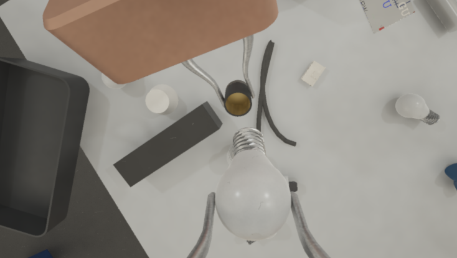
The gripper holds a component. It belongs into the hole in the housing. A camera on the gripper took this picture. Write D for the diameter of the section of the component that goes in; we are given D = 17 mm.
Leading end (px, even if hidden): (248, 138)
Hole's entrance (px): (237, 104)
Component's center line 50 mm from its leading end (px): (255, 231)
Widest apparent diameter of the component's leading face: 28 px
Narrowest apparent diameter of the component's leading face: 21 px
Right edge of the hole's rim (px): (250, 103)
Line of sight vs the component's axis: 42.5°
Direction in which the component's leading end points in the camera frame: [-0.03, -0.58, 0.81]
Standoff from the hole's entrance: 43 mm
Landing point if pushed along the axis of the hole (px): (245, 104)
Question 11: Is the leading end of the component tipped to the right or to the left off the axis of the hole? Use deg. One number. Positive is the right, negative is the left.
-0.5
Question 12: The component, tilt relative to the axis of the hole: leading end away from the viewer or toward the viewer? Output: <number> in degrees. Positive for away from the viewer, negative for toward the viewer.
-8.8
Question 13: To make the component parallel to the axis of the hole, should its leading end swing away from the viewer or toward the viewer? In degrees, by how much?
Away, 8.8°
